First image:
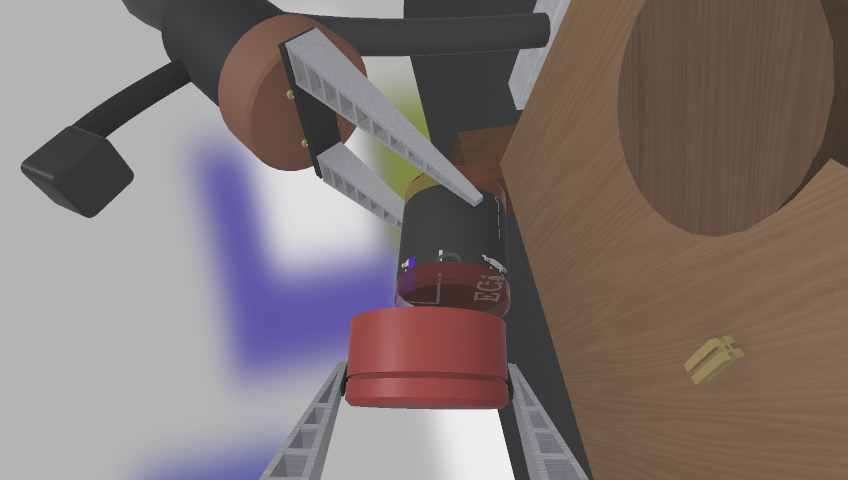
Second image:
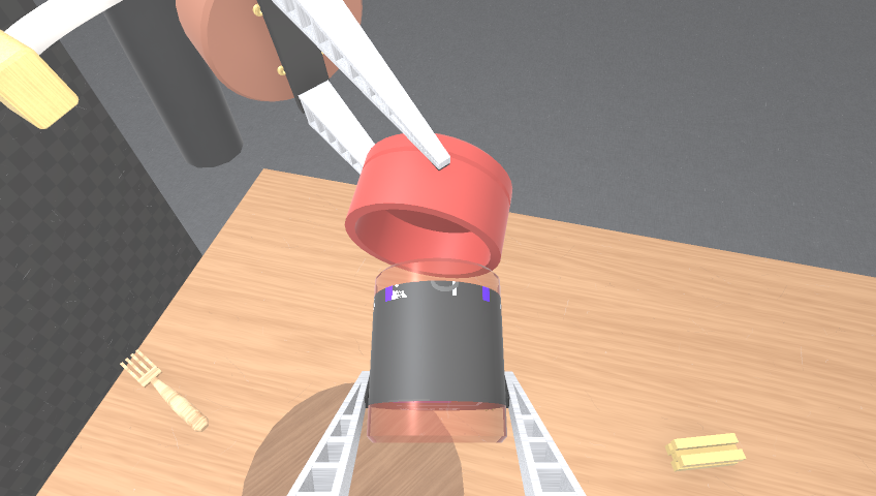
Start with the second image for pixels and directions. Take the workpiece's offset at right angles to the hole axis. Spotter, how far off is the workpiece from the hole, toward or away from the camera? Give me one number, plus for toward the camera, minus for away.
-9 mm
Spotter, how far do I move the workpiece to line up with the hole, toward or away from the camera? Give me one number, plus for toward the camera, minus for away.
+9 mm
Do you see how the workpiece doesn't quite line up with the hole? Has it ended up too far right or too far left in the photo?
It's ended up too far right.
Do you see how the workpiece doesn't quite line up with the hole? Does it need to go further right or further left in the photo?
It needs to go further left.
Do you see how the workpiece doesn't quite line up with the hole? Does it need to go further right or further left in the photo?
It needs to go further left.
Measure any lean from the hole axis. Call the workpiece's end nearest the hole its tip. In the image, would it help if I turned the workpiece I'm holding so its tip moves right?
Yes
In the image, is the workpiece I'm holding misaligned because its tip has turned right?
No
